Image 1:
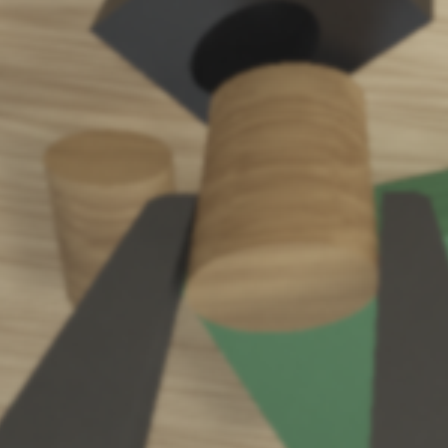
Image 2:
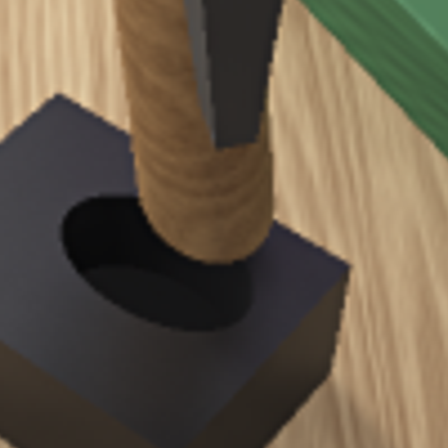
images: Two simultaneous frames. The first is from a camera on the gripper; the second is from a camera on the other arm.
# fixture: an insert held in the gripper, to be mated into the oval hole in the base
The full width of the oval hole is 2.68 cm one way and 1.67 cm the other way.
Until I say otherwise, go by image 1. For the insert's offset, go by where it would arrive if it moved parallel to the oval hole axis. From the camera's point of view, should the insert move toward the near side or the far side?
Toward the near side.

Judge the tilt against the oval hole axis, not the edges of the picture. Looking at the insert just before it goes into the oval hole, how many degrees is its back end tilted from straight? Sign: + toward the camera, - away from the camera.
+7°

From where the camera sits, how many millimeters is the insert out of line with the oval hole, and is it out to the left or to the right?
7.6 mm, to the right

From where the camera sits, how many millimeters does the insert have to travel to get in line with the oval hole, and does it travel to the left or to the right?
7.6 mm, to the left

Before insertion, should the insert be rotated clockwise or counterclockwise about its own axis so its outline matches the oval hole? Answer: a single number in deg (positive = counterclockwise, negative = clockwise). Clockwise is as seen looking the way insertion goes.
39

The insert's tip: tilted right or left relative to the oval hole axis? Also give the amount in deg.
left, 6°

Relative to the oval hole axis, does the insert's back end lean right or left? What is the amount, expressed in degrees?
right, 6°

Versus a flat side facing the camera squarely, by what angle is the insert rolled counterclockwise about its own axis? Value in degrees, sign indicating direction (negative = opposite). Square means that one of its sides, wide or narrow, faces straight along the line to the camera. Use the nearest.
5
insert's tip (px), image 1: (288, 103)
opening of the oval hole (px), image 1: (254, 50)
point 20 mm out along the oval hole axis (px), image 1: (232, 132)
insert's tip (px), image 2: (205, 188)
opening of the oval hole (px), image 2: (155, 260)
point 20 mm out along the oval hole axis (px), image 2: (159, 149)
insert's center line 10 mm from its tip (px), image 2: (199, 126)
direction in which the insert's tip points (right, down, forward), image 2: [0.11, 0.76, 0.64]
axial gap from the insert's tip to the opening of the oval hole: 4.9 mm
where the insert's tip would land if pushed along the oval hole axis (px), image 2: (203, 214)
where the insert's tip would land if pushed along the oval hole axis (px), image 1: (292, 84)

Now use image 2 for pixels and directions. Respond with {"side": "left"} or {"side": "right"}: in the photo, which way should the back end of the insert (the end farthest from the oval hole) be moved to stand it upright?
{"side": "right"}

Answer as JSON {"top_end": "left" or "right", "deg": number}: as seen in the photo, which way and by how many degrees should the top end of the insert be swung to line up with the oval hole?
{"top_end": "right", "deg": 7}
